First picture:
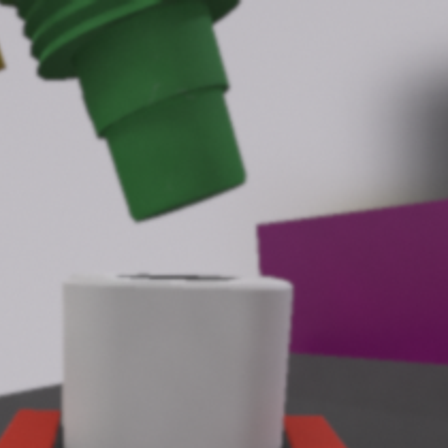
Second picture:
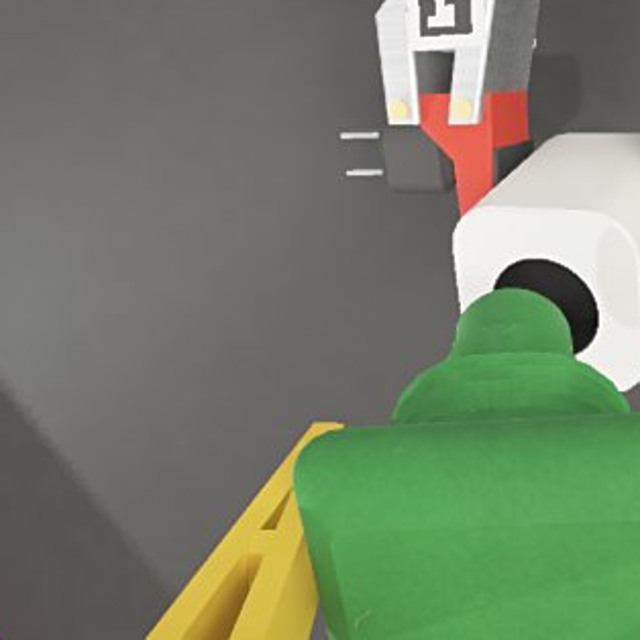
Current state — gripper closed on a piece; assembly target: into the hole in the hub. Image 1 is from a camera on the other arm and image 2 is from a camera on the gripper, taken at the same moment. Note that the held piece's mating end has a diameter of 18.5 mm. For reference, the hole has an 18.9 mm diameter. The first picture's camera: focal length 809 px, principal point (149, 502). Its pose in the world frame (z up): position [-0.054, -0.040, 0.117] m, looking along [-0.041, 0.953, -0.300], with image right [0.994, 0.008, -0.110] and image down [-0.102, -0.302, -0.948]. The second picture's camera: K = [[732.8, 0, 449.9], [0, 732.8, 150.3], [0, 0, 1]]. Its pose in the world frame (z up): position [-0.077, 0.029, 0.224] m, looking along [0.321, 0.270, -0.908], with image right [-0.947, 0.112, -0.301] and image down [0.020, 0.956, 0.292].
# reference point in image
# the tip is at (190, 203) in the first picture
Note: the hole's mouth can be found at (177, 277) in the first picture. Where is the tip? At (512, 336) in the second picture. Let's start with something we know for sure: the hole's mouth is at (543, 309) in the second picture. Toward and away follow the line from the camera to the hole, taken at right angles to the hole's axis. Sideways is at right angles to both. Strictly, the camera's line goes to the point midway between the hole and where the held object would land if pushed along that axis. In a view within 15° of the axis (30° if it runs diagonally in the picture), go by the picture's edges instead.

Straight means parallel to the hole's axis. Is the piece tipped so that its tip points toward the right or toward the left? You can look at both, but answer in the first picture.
Its tip points toward the right.
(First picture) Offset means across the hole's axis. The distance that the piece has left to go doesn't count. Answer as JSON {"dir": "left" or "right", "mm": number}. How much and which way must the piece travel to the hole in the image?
{"dir": "left", "mm": 1.6}
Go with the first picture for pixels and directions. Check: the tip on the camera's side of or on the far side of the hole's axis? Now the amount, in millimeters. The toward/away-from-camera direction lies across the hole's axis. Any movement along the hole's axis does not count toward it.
camera's side, 0.6 mm
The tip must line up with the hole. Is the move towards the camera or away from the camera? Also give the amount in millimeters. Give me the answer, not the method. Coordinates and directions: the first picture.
away, 0.6 mm
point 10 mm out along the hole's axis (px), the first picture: (179, 209)
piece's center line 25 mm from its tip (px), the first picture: (136, 28)
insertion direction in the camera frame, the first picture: [-0.02, 0.95, 0.30]
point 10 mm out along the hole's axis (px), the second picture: (524, 338)
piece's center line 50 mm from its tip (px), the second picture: (509, 619)
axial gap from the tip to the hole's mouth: 10.9 mm
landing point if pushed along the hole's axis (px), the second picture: (534, 305)
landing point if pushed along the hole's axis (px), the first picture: (187, 277)
